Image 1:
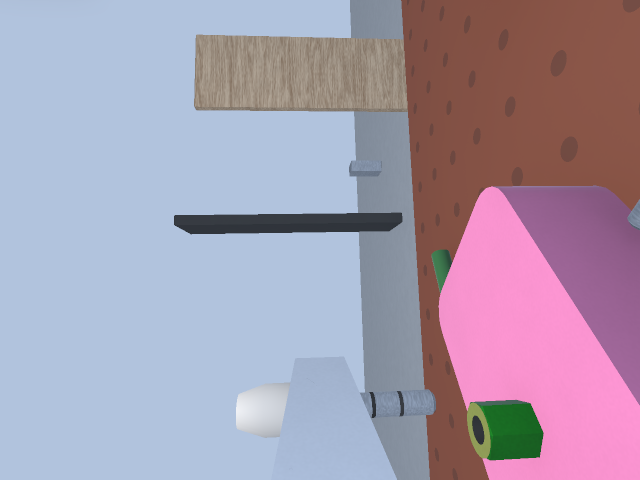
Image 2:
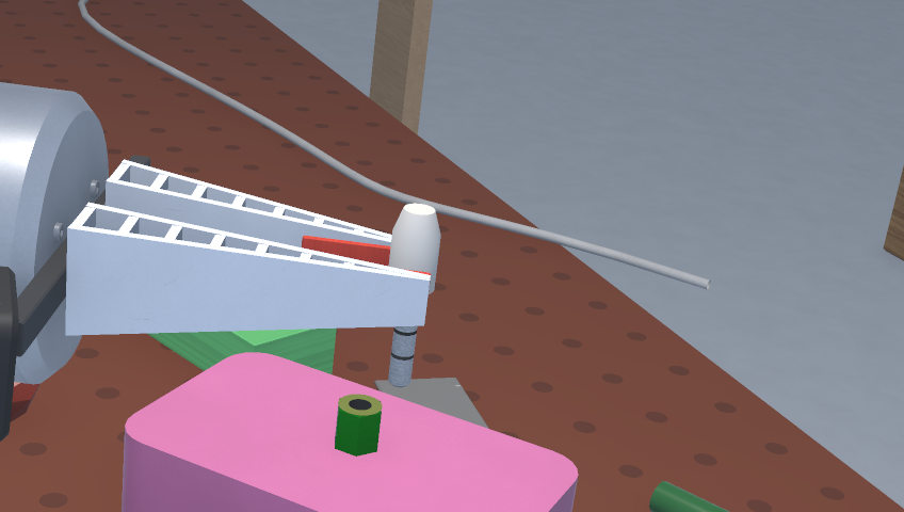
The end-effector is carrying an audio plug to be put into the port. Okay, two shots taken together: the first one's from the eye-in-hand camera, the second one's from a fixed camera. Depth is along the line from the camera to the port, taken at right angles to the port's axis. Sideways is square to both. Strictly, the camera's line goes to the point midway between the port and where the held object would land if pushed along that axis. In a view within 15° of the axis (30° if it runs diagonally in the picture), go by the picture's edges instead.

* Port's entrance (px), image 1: x=478, y=429
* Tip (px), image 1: x=433, y=401
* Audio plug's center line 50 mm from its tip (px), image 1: x=248, y=410
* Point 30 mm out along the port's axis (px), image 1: x=359, y=436
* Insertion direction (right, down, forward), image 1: [1.00, -0.02, 0.07]
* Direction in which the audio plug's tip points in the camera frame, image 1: [1.00, -0.02, 0.07]
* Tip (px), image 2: x=399, y=383
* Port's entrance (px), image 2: x=360, y=404
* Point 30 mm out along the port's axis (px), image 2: x=370, y=308
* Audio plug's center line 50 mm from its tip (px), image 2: x=418, y=218
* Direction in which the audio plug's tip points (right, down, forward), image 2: [-0.12, 0.92, 0.37]
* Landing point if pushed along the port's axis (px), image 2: x=396, y=408
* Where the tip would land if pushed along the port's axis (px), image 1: x=461, y=400

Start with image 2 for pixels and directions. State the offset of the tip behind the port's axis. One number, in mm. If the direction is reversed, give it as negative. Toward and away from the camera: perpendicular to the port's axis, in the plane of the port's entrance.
-0.2

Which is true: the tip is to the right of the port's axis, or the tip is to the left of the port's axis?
Right

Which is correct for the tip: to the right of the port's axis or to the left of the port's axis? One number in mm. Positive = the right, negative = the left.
10.2

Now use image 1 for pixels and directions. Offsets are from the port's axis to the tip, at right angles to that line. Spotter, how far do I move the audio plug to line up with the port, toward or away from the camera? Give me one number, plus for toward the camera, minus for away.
+7.3 mm

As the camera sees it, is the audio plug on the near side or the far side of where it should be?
the far side
